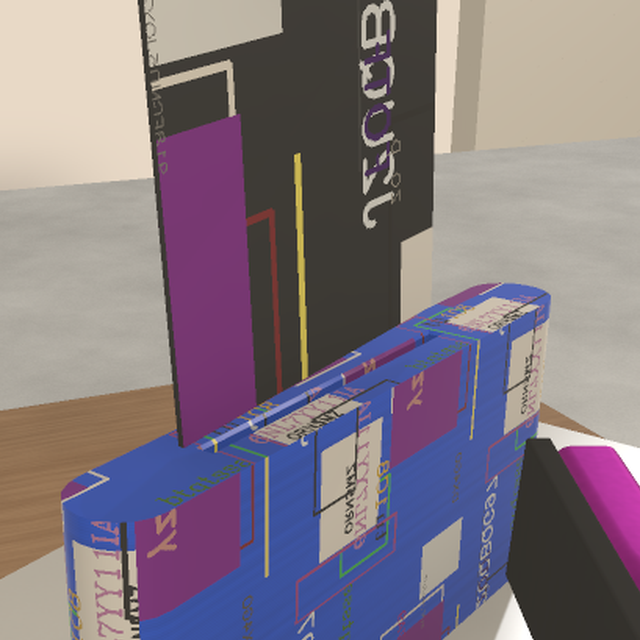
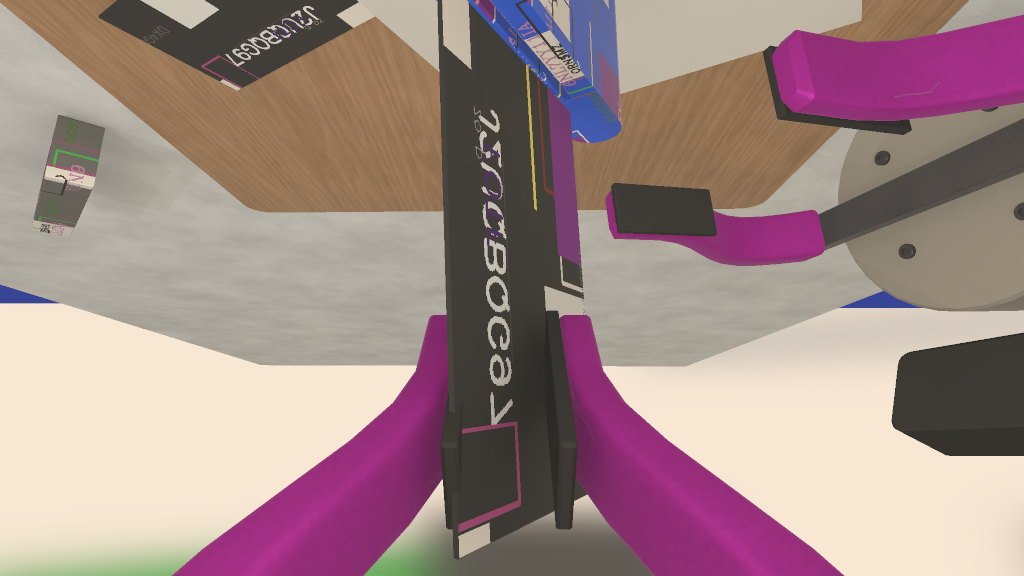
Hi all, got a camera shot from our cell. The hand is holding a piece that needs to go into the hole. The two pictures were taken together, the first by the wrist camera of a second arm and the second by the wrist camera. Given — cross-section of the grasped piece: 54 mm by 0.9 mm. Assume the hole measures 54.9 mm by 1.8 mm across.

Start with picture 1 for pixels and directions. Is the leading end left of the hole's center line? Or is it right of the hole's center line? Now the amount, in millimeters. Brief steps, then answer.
Leading end at (318, 369), hole at (334, 383)
Gap along the axis ≈ 3.2 mm
Pushed straight in, it lands at (318, 391)
Its miss has a component of 16.1 px left
Scale that way ≈ 7.3 px/mm
Offset = 16.1 / 7.3 = 2.2 mm
Answer: left, 2.2 mm

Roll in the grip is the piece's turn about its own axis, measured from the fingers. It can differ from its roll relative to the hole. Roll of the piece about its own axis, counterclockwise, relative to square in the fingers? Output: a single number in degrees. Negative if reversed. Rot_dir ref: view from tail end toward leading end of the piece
28

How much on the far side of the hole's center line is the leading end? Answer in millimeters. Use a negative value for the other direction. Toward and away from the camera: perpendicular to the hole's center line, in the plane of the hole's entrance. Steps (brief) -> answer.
Picture 1: leading end at (318, 369), hole at (334, 383)
Picture 2: leading end at (517, 56), hole at (509, 31)
Let g be the gap along the axis, d the offset away from picture 1's camera, and s the offset to the right in picture 1
s ≈ -2.2 mm
In picture 1 it looks 1.9 mm out along the axis: 0.93 g + 0.37 d = 1.9
In picture 2 it looks 1.6 mm across the axis (right is positive): -0.9 d + 0.43 s = 1.6
Solving: g = 3.2 mm, d = -2.8 mm
Answer: -2.8

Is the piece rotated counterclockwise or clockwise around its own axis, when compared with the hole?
clockwise

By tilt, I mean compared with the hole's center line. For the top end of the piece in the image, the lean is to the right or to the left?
left

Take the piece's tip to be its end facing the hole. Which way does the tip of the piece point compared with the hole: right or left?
Right

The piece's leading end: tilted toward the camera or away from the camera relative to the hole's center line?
away

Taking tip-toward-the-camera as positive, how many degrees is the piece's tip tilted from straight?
-4 degrees
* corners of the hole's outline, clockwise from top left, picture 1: (204, 446), (427, 332), (437, 334), (215, 449)
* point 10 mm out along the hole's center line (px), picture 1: (336, 315)
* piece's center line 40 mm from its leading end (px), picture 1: (310, 70)
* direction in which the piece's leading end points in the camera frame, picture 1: [0.08, 0.89, 0.44]
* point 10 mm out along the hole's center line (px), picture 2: (508, 77)
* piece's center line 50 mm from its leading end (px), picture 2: (531, 307)
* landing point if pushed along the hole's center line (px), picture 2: (517, 42)
